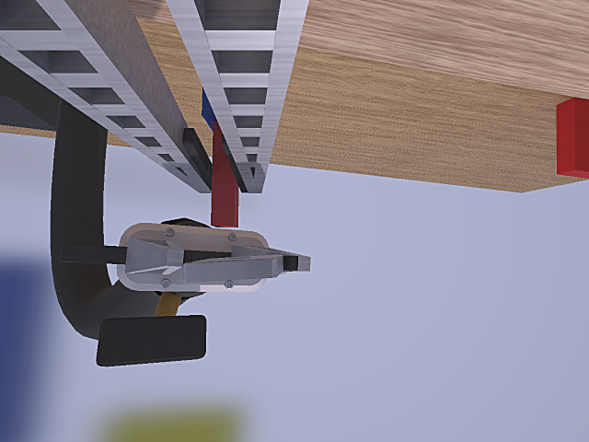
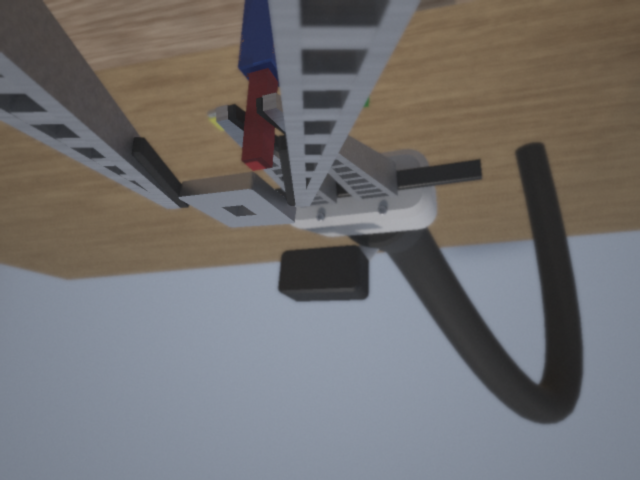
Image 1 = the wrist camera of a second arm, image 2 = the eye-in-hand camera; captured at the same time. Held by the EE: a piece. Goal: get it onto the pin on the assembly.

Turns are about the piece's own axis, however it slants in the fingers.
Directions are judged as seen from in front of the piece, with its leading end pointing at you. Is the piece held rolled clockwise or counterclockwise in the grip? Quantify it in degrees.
25° clockwise
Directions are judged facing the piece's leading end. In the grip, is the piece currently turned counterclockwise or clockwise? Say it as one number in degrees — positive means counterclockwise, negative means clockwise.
-25
